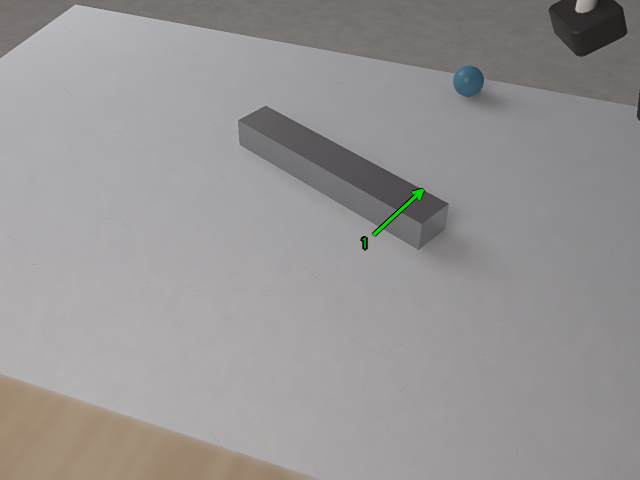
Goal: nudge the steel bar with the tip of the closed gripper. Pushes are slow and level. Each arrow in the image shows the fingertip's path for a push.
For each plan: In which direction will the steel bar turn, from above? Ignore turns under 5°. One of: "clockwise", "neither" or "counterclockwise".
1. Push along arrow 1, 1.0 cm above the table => counterclockwise
